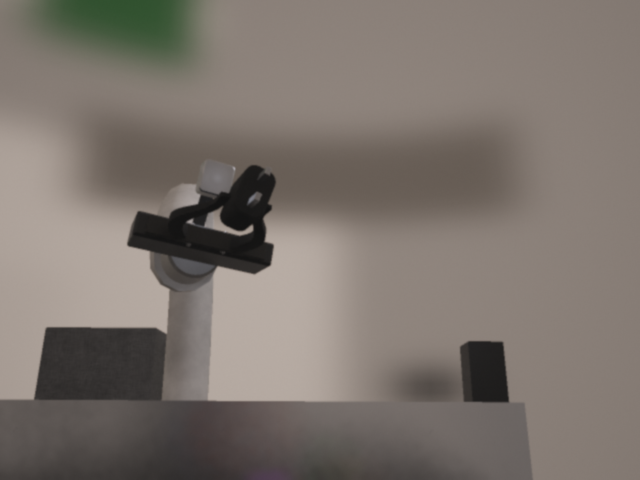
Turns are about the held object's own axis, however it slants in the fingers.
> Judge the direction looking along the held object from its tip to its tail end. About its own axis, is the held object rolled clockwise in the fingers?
Yes
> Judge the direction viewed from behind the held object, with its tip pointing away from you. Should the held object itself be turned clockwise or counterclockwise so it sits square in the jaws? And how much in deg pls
Clockwise, 12 deg
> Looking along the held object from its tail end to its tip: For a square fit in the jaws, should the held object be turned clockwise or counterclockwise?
Clockwise
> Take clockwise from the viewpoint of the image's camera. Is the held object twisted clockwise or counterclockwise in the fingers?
Clockwise
